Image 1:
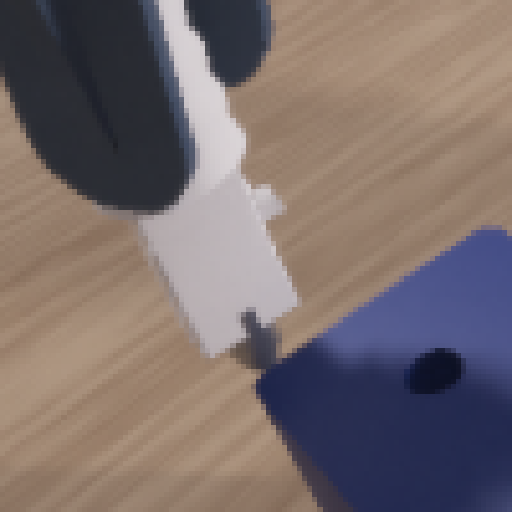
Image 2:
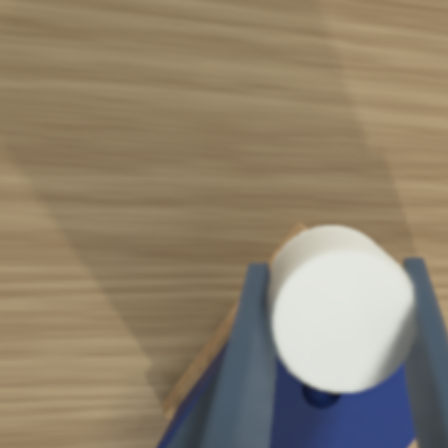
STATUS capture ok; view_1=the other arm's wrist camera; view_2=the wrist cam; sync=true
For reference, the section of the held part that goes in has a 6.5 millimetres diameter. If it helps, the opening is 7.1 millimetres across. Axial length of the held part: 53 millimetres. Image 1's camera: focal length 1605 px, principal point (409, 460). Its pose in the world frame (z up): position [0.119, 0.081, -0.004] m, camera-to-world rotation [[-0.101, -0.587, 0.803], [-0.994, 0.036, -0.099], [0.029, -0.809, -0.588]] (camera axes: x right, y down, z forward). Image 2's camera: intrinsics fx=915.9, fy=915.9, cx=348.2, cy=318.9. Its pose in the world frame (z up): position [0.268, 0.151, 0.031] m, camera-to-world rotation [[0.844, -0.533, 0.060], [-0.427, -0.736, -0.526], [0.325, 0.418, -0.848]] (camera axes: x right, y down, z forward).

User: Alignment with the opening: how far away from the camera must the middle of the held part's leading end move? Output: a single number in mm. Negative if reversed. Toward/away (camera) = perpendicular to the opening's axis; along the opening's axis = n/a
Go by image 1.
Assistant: -14.4
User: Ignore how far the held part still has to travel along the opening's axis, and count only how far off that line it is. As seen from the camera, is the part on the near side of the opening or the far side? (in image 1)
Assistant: far
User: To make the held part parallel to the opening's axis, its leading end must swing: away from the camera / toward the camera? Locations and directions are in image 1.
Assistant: Away
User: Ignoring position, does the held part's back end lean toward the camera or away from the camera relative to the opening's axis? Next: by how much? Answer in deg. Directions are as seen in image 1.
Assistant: Away, 4°
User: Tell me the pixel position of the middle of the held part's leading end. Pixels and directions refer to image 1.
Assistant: (263, 361)
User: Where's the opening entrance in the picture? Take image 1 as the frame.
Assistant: (433, 371)
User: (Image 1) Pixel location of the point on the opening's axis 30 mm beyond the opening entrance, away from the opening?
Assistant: (341, 163)
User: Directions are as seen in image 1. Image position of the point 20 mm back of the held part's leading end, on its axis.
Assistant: (197, 226)
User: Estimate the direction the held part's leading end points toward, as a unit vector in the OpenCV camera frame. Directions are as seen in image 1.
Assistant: [0.30, 0.70, 0.65]
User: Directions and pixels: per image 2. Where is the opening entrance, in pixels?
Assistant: (321, 389)
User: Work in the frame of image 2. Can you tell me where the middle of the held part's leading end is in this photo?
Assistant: (319, 263)
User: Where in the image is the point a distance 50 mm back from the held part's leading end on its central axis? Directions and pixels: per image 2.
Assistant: (343, 318)
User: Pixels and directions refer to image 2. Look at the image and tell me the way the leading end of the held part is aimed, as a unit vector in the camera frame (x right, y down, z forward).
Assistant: [-0.09, -0.18, 0.98]
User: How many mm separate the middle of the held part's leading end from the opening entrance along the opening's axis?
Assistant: 0.3 mm
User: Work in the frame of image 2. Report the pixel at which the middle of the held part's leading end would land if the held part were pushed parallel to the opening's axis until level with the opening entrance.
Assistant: (319, 263)
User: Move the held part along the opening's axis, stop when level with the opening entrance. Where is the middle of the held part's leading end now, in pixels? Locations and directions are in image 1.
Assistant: (264, 363)
